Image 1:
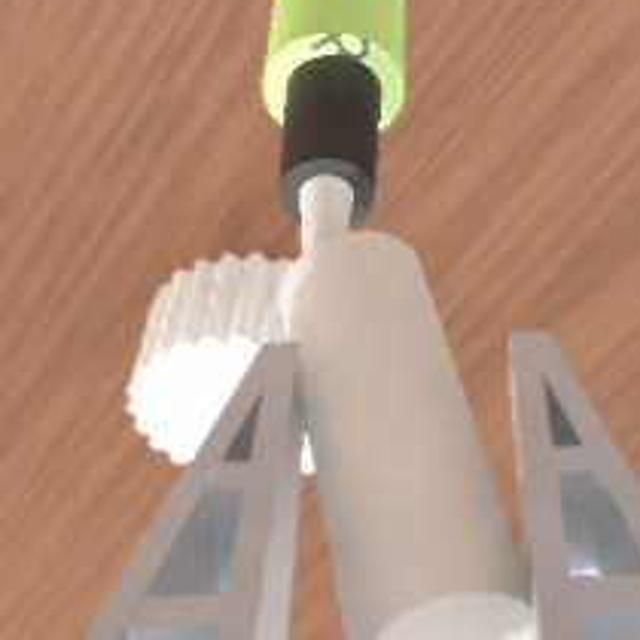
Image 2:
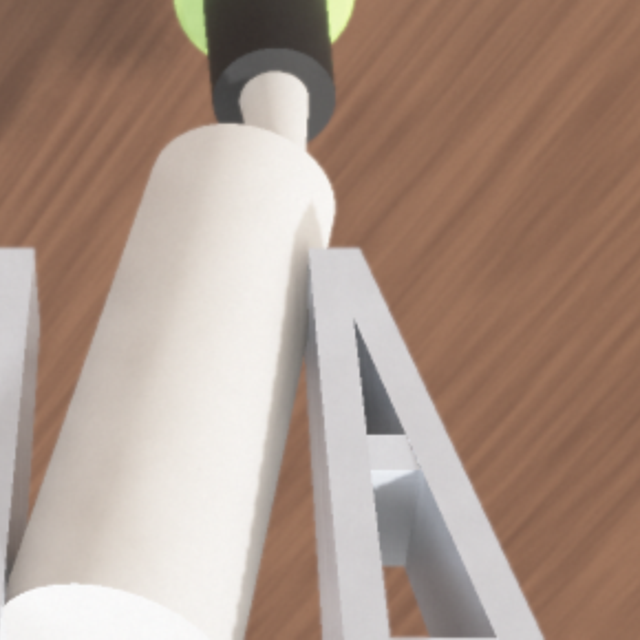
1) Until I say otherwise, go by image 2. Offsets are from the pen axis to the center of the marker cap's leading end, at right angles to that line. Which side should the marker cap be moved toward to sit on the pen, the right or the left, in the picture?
right
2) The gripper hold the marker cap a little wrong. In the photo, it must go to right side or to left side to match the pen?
Right side
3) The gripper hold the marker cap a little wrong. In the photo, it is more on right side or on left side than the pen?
Left side
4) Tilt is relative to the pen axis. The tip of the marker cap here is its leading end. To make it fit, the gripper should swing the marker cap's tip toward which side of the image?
Left
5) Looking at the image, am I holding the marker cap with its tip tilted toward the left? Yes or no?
No
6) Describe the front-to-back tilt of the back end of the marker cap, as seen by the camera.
Leaning away from the camera
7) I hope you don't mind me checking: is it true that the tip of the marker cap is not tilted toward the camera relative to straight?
No
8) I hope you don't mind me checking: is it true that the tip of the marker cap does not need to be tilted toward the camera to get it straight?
Yes
